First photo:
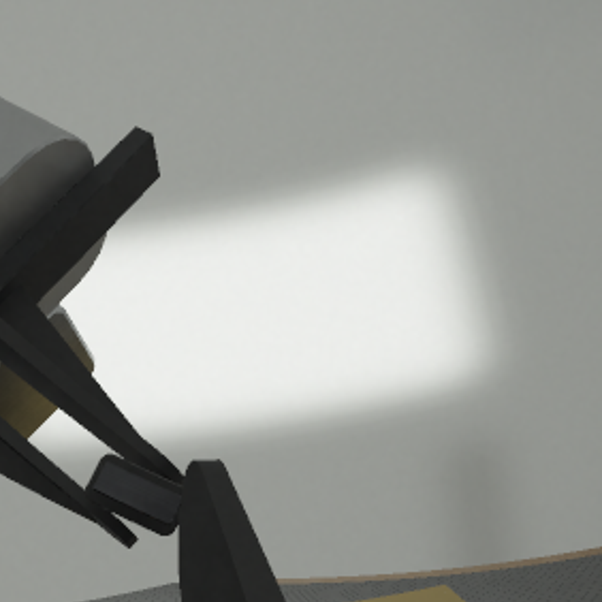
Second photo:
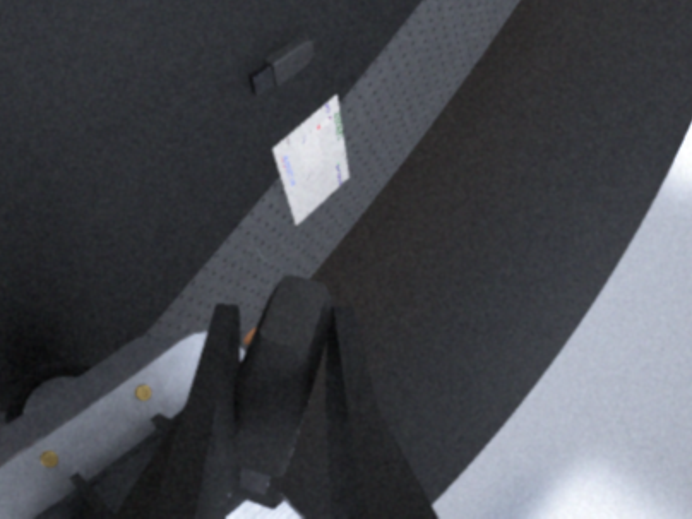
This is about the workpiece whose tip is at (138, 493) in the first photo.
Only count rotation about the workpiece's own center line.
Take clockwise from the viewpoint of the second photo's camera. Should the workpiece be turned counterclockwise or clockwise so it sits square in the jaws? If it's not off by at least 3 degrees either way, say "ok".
Counterclockwise

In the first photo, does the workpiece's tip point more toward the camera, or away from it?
Toward
